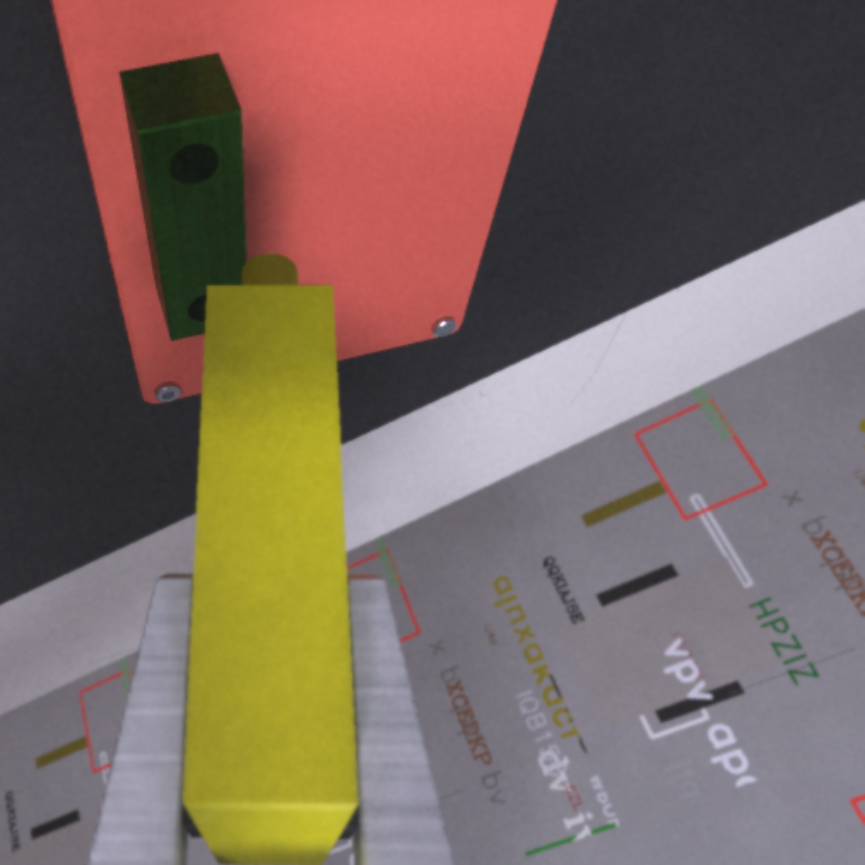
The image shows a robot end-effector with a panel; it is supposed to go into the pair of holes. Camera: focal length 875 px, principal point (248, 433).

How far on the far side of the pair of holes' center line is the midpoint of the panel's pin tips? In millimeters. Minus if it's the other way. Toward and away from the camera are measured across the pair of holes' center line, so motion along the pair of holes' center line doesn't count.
-5.8
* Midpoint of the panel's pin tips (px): (269, 347)
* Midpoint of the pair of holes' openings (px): (202, 242)
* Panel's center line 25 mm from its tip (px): (270, 514)
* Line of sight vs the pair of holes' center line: 47.0°
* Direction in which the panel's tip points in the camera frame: [0.01, -0.86, 0.51]
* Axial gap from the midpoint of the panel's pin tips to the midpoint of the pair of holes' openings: 27.5 mm
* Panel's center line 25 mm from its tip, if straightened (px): (326, 506)
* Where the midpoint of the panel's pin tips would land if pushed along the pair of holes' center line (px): (220, 208)
